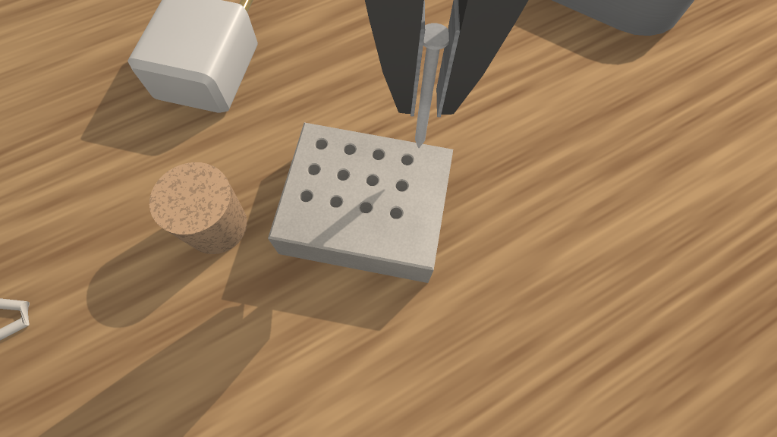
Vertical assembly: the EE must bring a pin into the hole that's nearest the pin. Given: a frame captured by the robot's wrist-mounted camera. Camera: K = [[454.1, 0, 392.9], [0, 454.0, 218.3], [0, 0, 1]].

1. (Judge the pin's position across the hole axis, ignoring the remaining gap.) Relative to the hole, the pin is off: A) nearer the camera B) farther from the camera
A
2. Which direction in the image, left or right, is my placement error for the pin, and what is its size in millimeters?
Right, 3.4 mm
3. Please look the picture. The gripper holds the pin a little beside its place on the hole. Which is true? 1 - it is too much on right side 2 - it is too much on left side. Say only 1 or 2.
1
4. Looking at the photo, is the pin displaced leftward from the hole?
No
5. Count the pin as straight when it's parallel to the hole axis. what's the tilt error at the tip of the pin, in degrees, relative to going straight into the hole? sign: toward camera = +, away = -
+2°
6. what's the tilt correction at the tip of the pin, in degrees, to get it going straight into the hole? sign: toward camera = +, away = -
-2°
